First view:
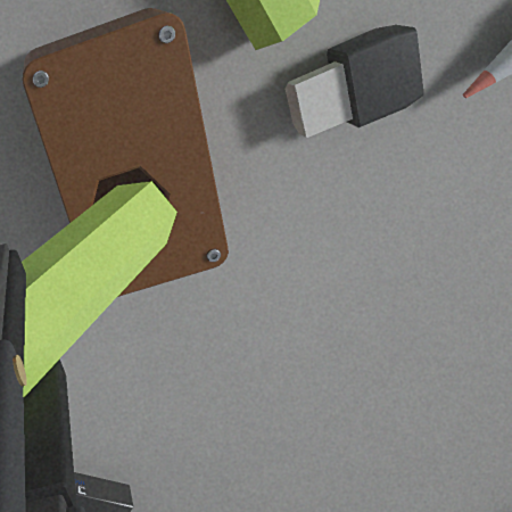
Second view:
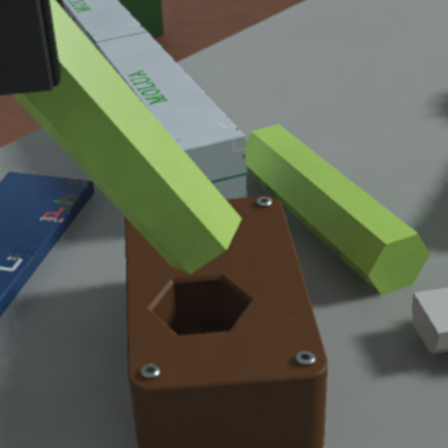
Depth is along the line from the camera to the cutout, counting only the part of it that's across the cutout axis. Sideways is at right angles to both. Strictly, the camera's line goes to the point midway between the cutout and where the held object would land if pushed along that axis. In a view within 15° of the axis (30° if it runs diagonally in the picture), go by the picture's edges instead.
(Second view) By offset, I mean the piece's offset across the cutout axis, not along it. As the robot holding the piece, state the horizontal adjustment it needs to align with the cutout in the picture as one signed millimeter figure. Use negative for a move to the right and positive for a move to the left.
+2 mm
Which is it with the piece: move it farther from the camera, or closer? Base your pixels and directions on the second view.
Move it closer to the camera, 3 mm.
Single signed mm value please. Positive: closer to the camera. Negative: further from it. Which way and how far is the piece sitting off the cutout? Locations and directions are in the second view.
-3
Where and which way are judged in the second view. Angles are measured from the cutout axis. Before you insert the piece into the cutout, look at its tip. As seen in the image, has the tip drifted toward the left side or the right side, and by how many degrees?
The right side, 34 degrees
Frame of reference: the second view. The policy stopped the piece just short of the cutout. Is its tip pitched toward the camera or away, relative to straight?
Its tip is pitched toward the camera.
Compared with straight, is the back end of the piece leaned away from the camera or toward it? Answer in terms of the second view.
Away from the camera
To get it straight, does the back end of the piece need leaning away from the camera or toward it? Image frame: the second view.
Toward the camera
